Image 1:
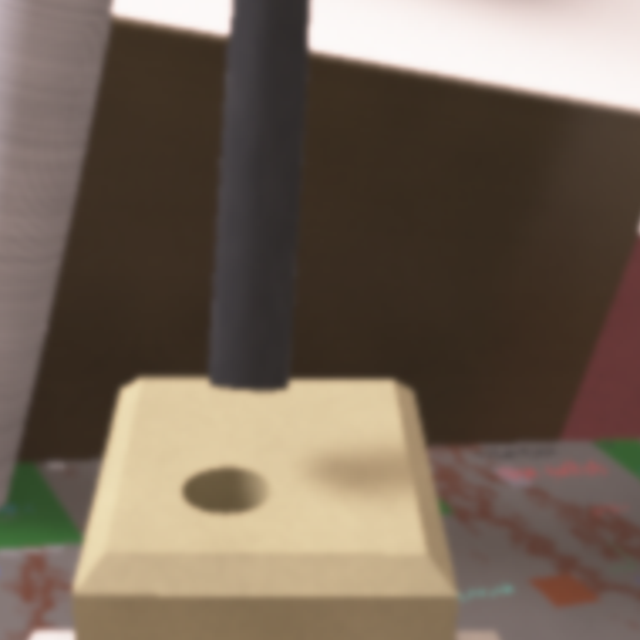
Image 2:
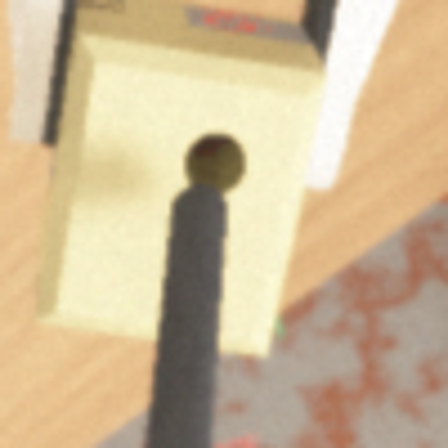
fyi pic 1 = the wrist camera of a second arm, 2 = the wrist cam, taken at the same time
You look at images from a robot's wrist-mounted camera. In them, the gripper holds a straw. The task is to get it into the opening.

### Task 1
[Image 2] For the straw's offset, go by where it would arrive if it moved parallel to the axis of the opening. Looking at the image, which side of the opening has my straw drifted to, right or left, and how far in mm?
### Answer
Left, 3 mm
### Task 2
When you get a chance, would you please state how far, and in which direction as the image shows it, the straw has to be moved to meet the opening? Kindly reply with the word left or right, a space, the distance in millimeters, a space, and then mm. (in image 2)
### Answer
right 3 mm
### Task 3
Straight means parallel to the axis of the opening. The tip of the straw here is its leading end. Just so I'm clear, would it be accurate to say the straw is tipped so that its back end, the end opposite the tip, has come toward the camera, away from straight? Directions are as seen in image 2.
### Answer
No
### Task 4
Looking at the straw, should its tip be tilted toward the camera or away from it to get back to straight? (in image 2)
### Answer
away
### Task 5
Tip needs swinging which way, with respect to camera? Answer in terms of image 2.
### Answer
Away from the camera.
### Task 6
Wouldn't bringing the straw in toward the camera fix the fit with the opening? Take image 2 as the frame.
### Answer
Yes
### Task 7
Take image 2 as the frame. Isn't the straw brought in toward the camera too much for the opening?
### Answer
No
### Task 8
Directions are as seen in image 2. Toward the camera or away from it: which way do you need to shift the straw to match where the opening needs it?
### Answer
Toward
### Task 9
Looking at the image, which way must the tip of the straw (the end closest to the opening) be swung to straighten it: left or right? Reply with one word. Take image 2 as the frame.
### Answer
left
